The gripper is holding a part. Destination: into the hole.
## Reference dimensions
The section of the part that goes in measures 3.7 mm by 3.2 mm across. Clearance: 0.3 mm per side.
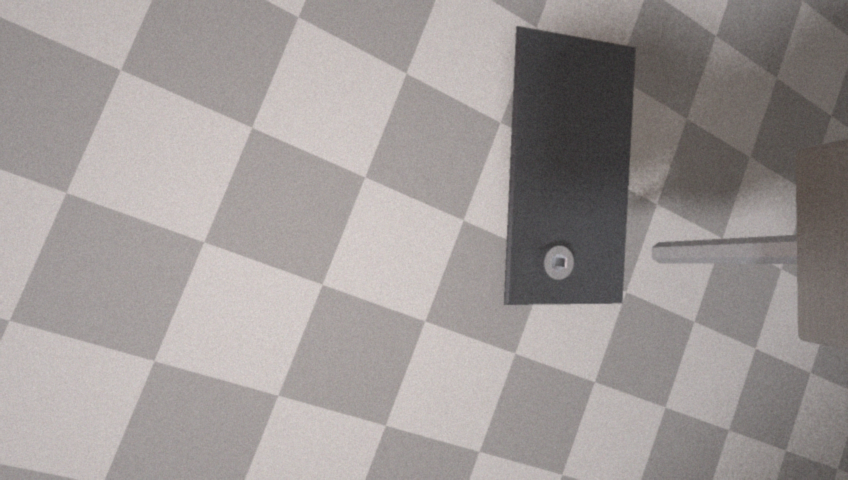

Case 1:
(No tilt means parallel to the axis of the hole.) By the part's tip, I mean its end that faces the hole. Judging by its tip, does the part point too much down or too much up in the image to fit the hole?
down
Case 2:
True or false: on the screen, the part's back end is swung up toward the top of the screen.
True
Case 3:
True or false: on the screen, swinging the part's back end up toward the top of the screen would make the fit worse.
True
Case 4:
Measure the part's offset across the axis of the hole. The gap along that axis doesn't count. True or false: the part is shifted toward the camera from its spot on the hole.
True
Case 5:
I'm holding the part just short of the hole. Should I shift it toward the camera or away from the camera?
I should shift it away from the camera.
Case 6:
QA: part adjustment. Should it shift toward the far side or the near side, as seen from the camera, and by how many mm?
Far side, 3.9 mm
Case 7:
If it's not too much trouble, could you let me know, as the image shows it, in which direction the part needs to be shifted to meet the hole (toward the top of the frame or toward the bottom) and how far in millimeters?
Toward the bottom of the frame, 4.2 mm
